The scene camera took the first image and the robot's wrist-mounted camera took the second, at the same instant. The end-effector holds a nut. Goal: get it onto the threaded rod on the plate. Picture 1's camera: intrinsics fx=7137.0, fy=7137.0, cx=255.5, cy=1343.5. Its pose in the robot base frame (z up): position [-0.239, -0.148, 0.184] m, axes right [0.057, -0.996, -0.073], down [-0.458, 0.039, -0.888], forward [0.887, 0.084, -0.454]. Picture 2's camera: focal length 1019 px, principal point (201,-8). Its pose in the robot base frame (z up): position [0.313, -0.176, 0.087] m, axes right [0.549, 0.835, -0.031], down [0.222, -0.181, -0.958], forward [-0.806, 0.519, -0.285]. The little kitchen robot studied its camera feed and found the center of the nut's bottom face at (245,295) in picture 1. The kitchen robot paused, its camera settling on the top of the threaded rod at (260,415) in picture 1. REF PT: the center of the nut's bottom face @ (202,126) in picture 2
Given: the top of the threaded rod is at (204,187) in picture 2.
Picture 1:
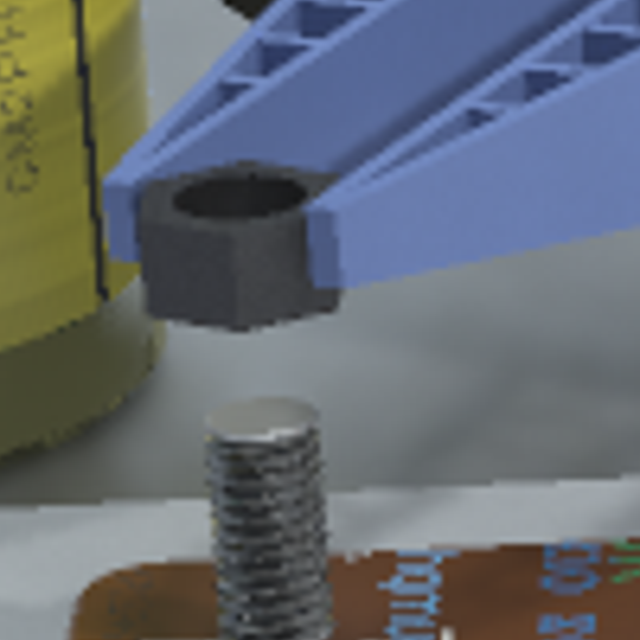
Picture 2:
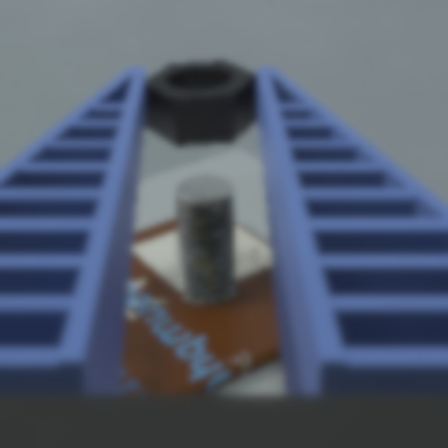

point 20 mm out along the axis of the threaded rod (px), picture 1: (238,125)
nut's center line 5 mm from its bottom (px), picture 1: (240,223)
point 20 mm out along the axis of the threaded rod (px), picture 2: (199,46)
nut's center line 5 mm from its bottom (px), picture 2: (200,90)
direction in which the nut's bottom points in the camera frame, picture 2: [0.06, 0.96, 0.28]
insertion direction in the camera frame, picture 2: [0.03, 0.96, 0.29]
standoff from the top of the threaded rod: 9 mm
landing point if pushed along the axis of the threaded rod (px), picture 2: (204,185)
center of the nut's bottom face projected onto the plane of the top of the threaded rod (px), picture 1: (255,418)

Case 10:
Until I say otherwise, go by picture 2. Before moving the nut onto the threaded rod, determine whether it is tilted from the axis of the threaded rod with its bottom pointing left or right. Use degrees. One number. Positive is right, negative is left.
1
